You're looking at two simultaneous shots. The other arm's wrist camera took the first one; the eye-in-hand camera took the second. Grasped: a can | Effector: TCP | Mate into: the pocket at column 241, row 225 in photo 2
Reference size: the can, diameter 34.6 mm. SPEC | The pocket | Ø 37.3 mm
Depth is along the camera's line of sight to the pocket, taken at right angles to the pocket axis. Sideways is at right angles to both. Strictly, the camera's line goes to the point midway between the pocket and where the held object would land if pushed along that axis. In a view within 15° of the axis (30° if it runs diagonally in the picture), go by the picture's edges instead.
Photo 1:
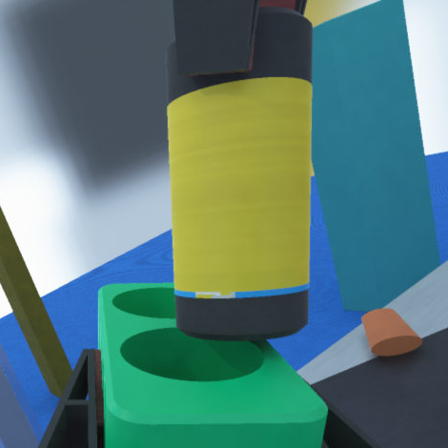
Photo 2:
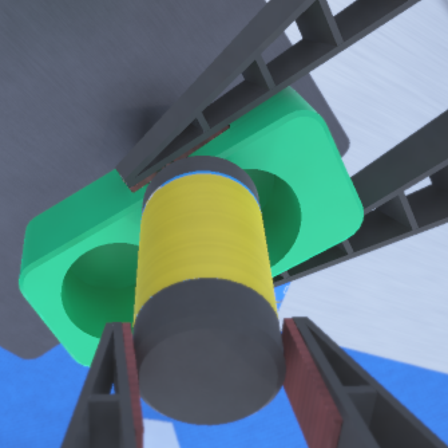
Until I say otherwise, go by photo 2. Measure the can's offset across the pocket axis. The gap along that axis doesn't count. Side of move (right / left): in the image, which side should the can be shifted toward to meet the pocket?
Right
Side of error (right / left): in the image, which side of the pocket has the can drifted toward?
Left
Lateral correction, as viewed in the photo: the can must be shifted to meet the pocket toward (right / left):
Right
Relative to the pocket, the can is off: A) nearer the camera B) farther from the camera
A
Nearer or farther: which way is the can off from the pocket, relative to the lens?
Nearer
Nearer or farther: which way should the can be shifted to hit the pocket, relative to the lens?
Farther
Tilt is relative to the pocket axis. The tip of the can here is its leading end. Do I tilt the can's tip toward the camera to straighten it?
No.
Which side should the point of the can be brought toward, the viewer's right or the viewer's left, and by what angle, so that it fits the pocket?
The viewer's left, 9.7°
